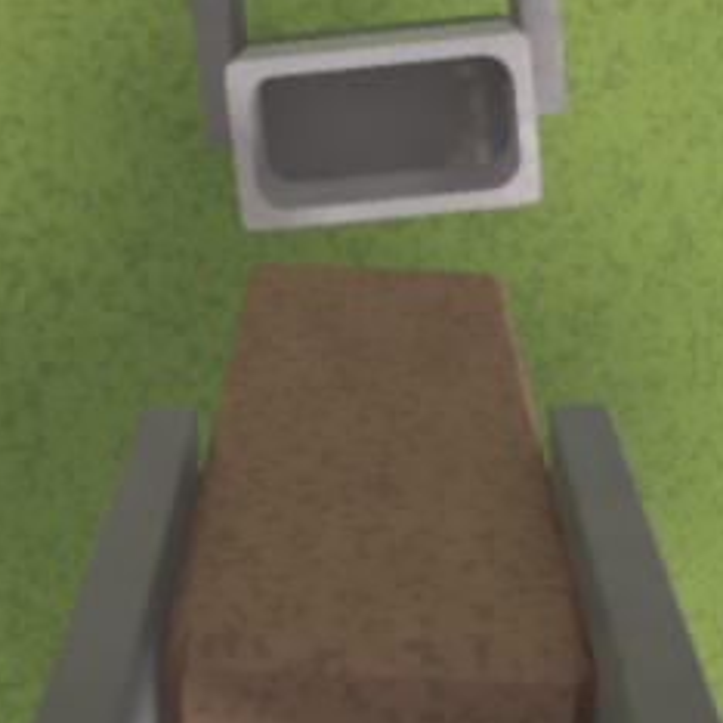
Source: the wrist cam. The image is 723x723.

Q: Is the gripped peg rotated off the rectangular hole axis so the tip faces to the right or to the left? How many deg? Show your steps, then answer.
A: Tip at (372, 320)
50 mm back along its center line: (374, 637)
If it were straight, that would be at (360, 563)
The difference has a component of 14.2 px to the right
At about 20.88 px/mm, that's 14.2 / 20.88 = 0.7 mm
Its back end leans asin(0.7 / 50) = 1° that way, so its tip points to the left
=> Left, 1°
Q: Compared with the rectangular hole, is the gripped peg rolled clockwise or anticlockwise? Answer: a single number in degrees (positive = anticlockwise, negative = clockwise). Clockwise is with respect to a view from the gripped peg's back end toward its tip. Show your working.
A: Across its tip, its midline runs from (260, 315) to (483, 325)
Matched to the rectangular hole, that would run from (261, 331) to (483, 309)
So it's rolled about 9° clockwise
=> -9
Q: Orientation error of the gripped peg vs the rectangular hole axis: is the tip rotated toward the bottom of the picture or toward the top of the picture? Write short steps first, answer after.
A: Tip at (372, 320)
50 mm back along its center line: (374, 637)
If it were straight, that would be at (360, 563)
The difference has a component of 75.5 px toward the bottom of the picture
At about 19.56 px/mm, that's 75.5 / 19.56 = 3.9 mm
Its back end leans asin(3.9 / 50) = 4° that way, so its tip points toward the top of the picture
=> Up
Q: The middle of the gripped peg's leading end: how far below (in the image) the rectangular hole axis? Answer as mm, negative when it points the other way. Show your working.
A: Tip at (372, 320), rectangular hole at (383, 133)
Gap along the axis ≈ 7.0 mm
Pushed straight in, it lands at (373, 299)
Its miss has a component of 166.6 px toward the bottom of the picture
Scale that way ≈ 12.67 px/mm
Offset = 166.6 / 12.67 = 13.1 mm
=> +13.1
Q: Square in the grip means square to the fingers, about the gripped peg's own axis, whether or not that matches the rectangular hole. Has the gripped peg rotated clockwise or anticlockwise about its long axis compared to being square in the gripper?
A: Clockwise
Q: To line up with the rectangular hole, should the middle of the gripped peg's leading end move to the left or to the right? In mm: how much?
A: Right, 0.8 mm
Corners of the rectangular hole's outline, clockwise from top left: (242, 79), (512, 51), (523, 186), (258, 213)
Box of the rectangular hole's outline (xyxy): [242, 51, 523, 213]
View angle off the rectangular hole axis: 7°
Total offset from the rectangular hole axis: 13.2 mm
